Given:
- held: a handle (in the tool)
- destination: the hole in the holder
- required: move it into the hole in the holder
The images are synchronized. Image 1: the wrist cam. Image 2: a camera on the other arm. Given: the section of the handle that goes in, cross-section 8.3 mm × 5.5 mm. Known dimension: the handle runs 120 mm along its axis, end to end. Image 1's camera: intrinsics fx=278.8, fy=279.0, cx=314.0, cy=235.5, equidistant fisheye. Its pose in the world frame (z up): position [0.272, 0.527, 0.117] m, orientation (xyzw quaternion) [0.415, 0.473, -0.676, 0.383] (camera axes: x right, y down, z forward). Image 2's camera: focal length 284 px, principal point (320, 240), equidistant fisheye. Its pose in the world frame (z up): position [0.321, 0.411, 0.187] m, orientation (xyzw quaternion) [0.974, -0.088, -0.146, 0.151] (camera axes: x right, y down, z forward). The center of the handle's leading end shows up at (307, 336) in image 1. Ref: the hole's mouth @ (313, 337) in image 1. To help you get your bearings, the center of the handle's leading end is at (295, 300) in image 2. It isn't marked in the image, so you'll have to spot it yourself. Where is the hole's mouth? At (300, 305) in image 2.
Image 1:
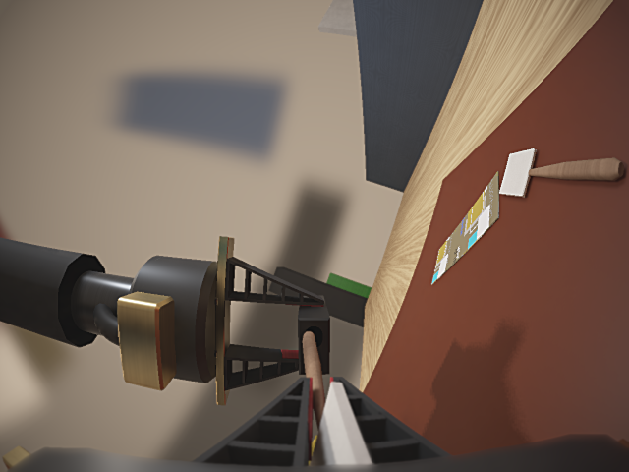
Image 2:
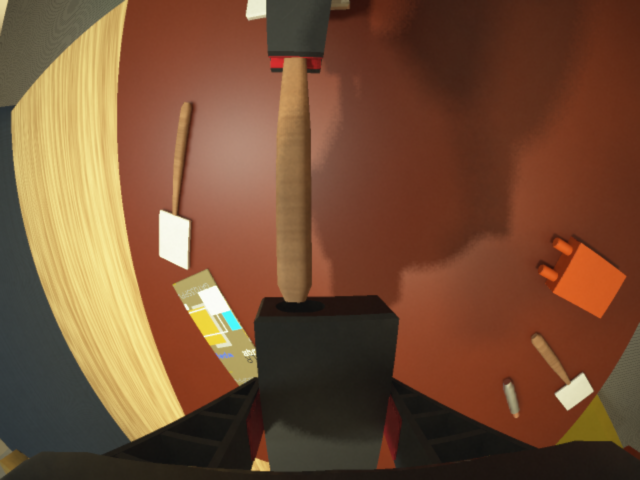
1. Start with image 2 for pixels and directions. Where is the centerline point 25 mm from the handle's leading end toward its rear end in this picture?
(293, 195)
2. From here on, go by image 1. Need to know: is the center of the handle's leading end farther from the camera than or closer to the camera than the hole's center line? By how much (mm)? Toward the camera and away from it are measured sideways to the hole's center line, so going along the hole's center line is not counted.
1 mm closer
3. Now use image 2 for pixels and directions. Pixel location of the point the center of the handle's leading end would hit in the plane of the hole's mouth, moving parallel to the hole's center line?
(295, 310)
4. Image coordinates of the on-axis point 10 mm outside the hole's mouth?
(300, 267)
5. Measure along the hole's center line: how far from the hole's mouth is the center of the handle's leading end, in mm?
3 mm
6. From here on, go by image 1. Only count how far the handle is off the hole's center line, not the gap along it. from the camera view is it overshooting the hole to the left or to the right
to the left
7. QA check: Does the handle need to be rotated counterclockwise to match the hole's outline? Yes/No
Yes
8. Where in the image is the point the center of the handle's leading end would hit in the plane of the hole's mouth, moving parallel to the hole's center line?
(307, 335)
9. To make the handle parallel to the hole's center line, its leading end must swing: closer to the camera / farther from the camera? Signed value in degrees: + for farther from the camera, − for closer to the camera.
-0.7
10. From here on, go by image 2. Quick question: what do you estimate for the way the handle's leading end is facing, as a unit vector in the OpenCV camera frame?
[0.01, 1.00, 0.06]
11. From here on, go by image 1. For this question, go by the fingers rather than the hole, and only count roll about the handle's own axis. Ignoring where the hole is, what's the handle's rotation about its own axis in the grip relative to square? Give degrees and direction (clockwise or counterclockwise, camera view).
11.4° clockwise
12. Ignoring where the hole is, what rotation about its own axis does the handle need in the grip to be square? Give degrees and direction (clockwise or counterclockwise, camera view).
11.4° counterclockwise
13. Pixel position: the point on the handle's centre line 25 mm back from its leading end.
(310, 354)
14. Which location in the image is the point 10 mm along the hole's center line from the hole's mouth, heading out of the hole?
(314, 343)
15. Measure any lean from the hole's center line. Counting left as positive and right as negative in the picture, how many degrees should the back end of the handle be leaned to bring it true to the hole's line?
2.8°
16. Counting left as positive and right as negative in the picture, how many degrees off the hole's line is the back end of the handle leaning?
-2.8°
